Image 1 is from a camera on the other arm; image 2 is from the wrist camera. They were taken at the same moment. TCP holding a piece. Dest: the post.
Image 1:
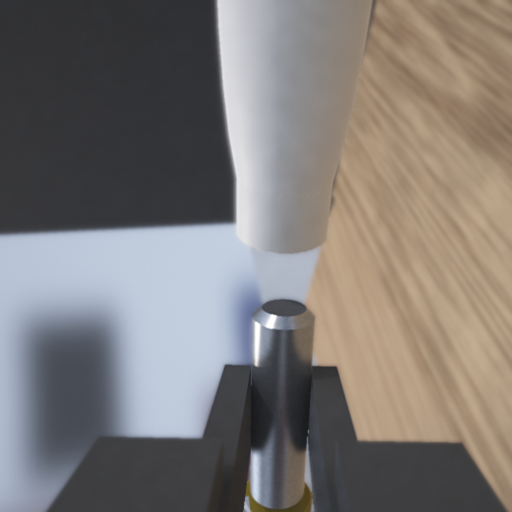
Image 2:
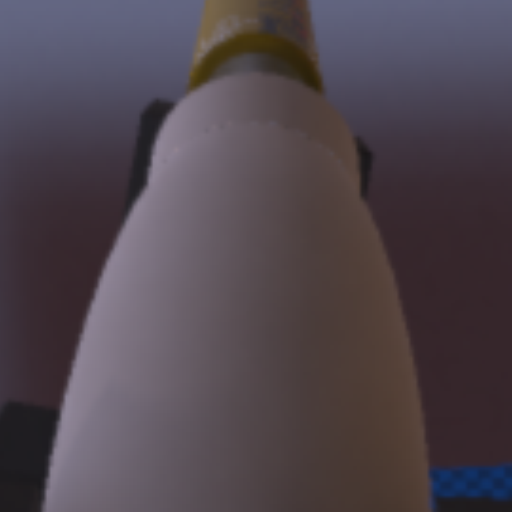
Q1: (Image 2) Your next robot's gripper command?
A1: Swing the piece's back end 11° up in the image, pivoting on its leading end. Shift the piece 6 mm down in the image. Then guide it straight on.
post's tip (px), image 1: (284, 307)
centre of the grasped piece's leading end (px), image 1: (281, 233)
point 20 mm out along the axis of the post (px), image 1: (288, 200)
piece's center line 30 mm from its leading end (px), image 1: (291, 56)
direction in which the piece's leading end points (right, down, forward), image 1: [-0.04, 0.85, 0.53]
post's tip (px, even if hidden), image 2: (254, 196)
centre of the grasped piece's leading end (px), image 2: (255, 167)
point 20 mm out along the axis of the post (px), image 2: (253, 257)
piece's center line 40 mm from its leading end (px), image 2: (242, 424)
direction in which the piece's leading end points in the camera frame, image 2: [0.02, -0.42, 0.91]
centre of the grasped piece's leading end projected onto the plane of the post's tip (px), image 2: (255, 135)
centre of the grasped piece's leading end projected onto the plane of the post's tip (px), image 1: (279, 295)
